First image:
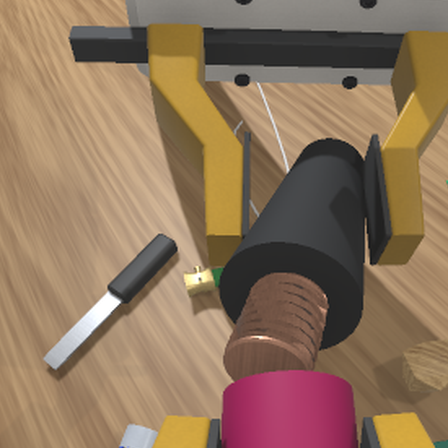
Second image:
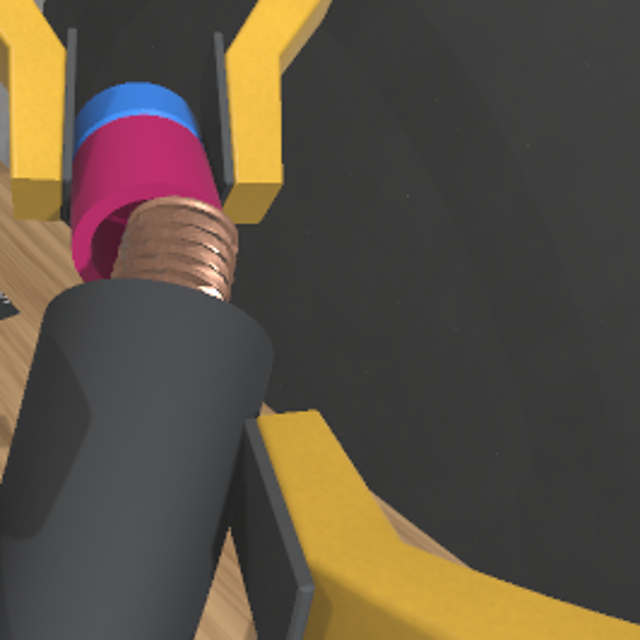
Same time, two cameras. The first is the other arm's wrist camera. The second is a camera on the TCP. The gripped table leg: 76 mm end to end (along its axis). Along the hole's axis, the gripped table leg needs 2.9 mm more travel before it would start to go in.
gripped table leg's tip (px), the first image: [265, 370]
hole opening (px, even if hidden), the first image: [287, 396]
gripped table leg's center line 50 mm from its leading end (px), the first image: [315, 218]
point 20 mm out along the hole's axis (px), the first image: [284, 303]
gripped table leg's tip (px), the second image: [183, 231]
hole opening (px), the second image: [150, 247]
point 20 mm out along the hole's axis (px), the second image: [164, 342]
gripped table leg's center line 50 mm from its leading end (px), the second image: [94, 577]
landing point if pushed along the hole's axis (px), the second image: [180, 219]
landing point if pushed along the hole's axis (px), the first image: [265, 385]
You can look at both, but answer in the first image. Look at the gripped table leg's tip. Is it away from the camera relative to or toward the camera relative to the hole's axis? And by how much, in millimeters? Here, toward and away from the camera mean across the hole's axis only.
toward, 5.2 mm
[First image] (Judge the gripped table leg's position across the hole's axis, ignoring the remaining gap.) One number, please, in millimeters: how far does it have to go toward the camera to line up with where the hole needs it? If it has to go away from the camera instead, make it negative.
-5.2 mm
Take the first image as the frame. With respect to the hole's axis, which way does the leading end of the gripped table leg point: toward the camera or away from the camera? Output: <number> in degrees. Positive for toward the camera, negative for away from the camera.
16.9
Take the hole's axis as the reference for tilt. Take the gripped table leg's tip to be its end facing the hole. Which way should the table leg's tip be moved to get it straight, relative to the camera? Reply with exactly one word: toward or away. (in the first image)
away
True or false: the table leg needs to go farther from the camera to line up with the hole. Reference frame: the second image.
True
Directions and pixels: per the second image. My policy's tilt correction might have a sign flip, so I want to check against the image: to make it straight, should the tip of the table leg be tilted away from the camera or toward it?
The tip should be tilted away from the camera.
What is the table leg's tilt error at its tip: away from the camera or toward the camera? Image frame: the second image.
The tip is off by 12.8° toward the camera.
